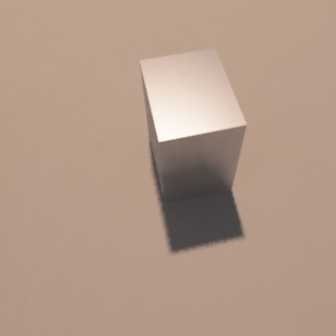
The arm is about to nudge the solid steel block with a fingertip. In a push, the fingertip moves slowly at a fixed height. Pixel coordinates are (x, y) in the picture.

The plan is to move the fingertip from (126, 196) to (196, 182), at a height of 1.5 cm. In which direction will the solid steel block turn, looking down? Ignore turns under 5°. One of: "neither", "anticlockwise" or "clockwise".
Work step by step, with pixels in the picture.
In the picture, it goes mostly right.
The center of mass is at (188, 129). Projected to the push's height, it's at (188, 143).
The push's line passes below the center of mass.
Pushing right, below the center of mass, turns it counterclockwise.
Answer: anticlockwise
